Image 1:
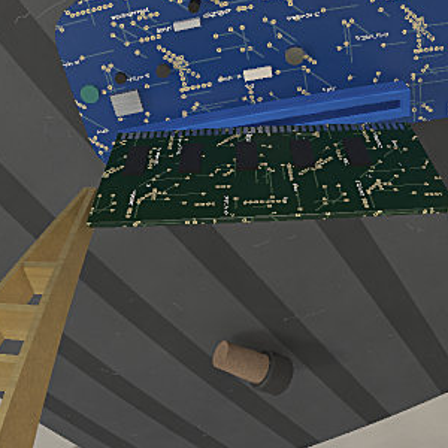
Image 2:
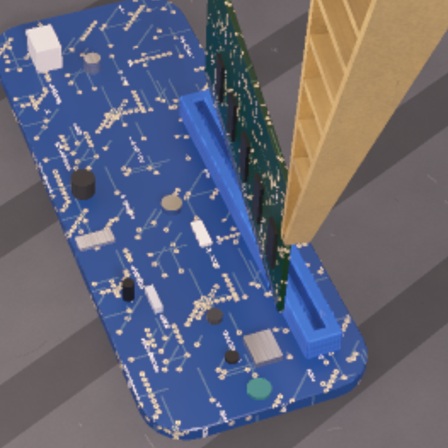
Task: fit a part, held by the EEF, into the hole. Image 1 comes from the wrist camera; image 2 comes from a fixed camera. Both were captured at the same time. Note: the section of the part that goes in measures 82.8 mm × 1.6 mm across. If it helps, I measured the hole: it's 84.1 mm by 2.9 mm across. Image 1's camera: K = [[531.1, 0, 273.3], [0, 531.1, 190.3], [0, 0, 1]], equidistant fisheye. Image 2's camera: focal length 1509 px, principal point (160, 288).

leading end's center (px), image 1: (264, 128)
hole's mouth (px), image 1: (263, 127)
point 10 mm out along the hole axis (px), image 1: (265, 144)
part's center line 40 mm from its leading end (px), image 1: (274, 216)
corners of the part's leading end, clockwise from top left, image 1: (124, 132), (402, 122), (401, 127), (125, 137)
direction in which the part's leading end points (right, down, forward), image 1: [-0.07, -0.57, 0.82]
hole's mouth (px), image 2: (256, 205)
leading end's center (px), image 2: (241, 185)
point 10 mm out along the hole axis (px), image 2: (258, 179)
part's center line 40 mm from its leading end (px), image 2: (249, 69)
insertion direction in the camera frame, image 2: [0.00, 0.63, 0.77]
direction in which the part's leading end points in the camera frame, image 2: [-0.01, 0.63, 0.78]
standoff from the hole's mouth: 0.9 cm
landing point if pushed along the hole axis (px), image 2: (240, 208)
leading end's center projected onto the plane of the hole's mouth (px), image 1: (263, 114)
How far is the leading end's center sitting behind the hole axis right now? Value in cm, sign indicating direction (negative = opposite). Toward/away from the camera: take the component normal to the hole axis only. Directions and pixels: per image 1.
-0.4
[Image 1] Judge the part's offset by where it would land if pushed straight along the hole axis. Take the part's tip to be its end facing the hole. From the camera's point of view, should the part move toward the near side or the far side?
Toward the far side.
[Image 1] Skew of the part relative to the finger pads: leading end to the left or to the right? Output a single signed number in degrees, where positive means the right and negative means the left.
-3
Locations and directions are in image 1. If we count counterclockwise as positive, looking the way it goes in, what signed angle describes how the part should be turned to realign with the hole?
9°
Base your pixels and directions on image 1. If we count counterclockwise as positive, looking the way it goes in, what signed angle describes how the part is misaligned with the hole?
-9°
